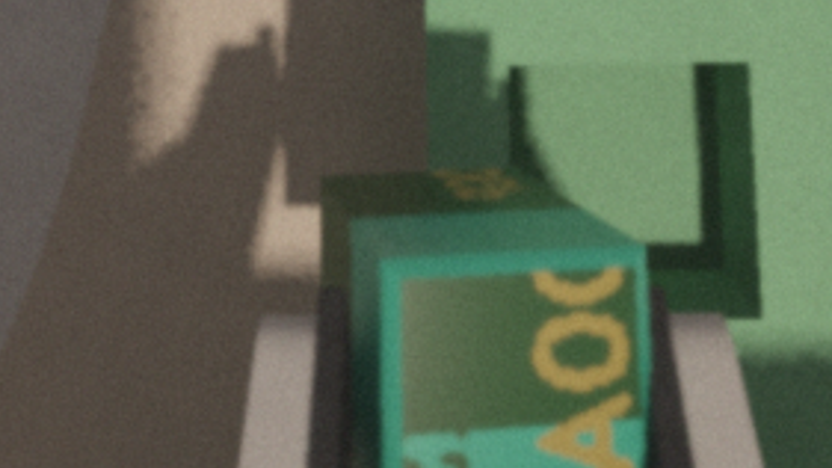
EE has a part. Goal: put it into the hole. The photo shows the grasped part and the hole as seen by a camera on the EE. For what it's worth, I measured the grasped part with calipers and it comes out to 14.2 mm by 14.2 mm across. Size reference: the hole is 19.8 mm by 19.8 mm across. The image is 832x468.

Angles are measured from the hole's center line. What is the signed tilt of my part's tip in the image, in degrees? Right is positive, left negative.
-12°

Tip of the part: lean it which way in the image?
Right

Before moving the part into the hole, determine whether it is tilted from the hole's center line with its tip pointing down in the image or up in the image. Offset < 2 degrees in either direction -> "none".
none

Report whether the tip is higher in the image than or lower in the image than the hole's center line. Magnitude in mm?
Lower, 3.1 mm

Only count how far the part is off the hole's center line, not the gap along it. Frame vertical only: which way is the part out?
Toward the bottom
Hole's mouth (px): (632, 189)
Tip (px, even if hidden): (418, 275)
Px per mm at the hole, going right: 12.4

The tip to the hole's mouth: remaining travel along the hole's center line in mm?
Hard to tell from nearly end-on: roughly 3 to 17 mm. A look from the side would settle it.
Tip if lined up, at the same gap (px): (660, 230)
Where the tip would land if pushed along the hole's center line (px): (422, 228)
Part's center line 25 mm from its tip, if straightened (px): (410, 394)
